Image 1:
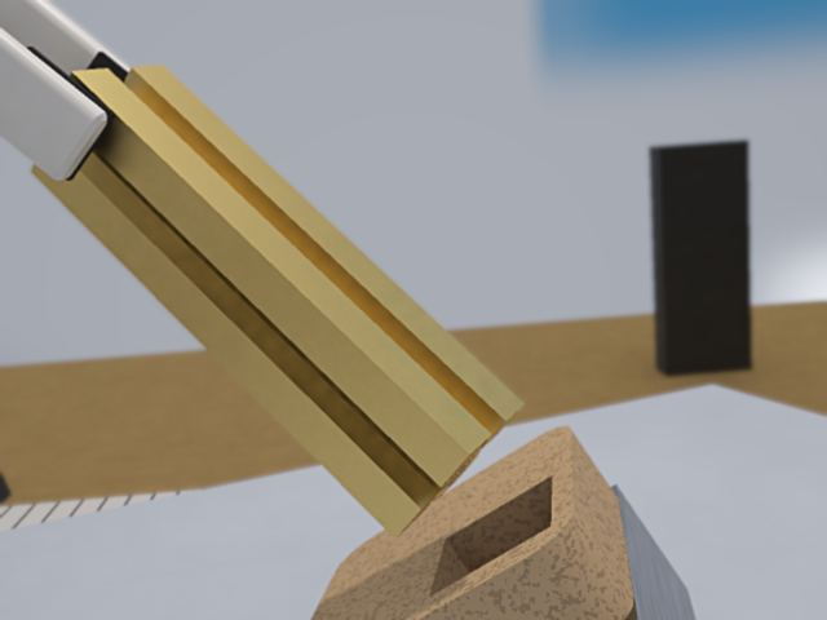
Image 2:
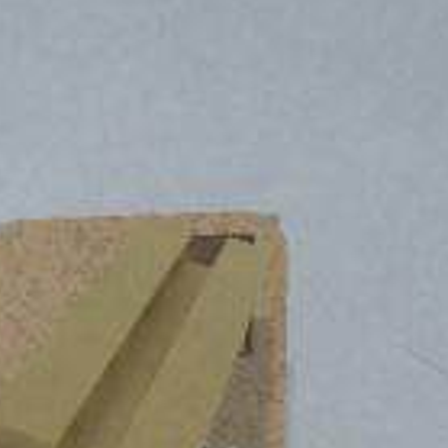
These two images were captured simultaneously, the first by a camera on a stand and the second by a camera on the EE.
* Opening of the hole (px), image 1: (494, 532)
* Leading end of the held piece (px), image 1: (461, 469)
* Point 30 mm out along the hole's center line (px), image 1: (418, 424)
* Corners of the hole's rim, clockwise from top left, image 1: (445, 538), (552, 475), (551, 526), (428, 597)
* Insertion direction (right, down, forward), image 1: [0.56, 0.82, 0.06]
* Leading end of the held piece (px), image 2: (193, 290)
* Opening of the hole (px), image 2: (192, 297)
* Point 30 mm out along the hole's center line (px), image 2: (198, 300)
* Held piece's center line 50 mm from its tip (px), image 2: (154, 362)
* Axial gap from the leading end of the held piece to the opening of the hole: 0.0160 m
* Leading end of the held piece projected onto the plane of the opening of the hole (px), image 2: (190, 289)
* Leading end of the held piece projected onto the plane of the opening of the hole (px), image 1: (501, 527)

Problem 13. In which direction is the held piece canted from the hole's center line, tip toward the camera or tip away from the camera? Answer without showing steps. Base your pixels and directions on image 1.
Toward

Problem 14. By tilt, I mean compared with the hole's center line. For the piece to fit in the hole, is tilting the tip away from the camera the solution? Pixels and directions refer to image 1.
Yes

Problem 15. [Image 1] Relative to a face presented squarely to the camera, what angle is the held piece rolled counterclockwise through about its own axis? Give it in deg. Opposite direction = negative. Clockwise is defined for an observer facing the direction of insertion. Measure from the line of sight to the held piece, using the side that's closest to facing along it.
-35.8

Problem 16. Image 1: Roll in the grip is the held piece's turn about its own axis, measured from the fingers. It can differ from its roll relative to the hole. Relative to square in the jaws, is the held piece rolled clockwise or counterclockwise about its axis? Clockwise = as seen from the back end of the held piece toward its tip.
Clockwise

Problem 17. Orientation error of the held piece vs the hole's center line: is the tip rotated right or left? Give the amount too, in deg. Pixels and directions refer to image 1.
Right, 11.4°

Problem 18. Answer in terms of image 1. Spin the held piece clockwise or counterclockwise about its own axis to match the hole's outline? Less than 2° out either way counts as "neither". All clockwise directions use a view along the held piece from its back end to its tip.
Counterclockwise

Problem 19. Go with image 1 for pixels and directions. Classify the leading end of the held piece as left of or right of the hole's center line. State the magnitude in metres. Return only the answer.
Right, 0.0020 m
